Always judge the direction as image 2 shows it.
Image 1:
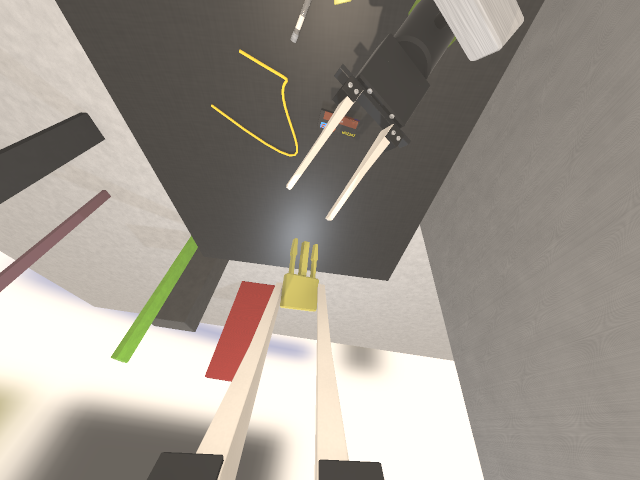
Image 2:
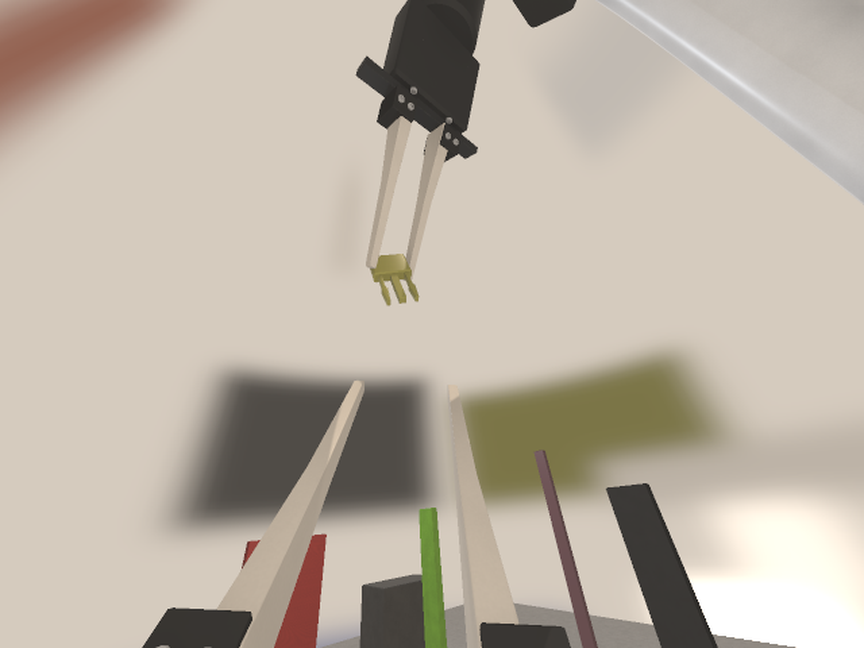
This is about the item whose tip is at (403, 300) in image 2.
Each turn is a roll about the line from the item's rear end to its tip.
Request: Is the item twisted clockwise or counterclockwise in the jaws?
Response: Counterclockwise
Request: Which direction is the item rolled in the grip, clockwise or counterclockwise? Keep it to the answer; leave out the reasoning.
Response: Counterclockwise
